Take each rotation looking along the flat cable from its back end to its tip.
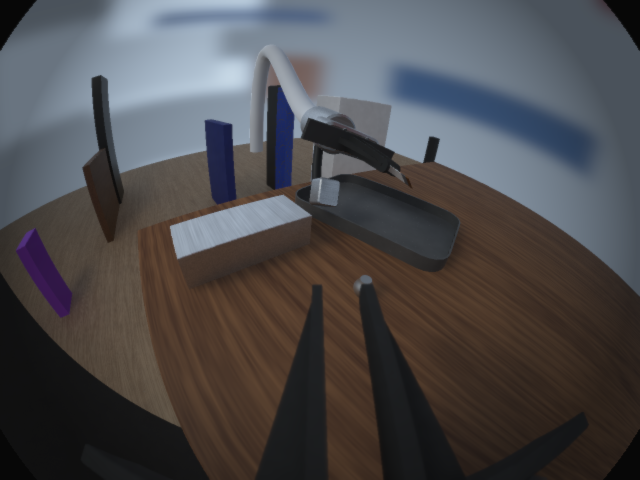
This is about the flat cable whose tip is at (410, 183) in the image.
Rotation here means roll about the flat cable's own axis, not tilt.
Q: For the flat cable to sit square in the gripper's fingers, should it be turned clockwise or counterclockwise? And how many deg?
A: 32 deg clockwise
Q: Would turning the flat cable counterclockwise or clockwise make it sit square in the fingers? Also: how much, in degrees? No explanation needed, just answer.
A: 32 deg clockwise
